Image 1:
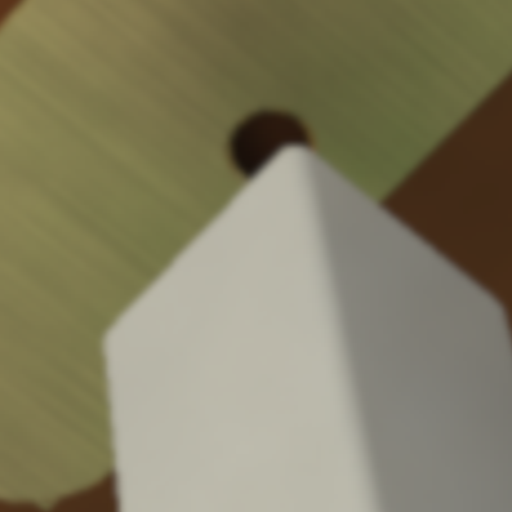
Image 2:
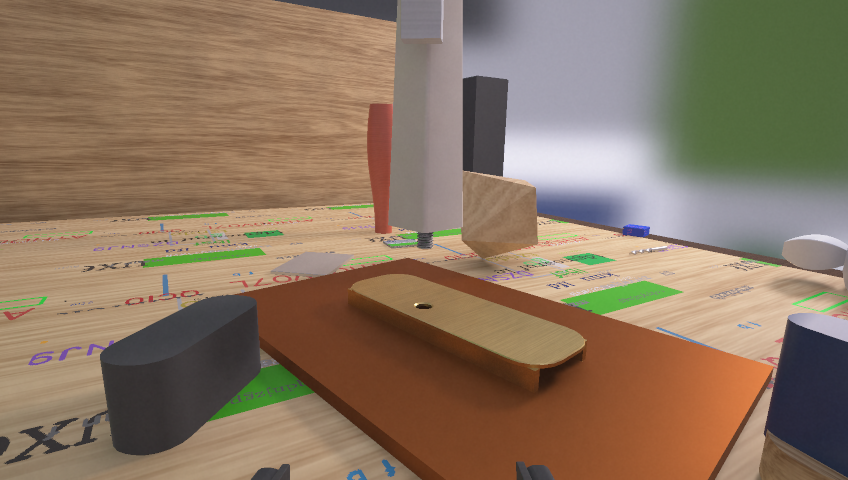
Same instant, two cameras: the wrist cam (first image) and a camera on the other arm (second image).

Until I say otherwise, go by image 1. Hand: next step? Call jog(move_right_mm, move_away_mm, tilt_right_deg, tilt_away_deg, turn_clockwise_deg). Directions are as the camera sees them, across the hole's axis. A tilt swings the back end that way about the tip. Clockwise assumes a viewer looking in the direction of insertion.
jog(0.1, 0.0, 0, 0, 0)
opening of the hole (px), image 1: (271, 150)
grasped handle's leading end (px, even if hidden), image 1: (293, 275)
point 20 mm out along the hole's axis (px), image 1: (286, 232)
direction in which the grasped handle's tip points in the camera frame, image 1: [0.00, -0.39, 0.92]
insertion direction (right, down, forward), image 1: [0.00, -0.39, 0.92]
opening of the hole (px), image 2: (423, 305)
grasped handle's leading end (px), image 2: (424, 247)
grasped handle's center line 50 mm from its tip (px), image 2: (427, 140)
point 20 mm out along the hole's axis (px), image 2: (424, 266)
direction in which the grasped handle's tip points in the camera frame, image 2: [-0.02, 0.98, 0.21]
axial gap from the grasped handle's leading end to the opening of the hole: 29 mm
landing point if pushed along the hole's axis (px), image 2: (423, 305)
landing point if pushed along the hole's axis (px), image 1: (270, 150)

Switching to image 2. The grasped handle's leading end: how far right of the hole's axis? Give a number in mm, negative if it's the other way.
0
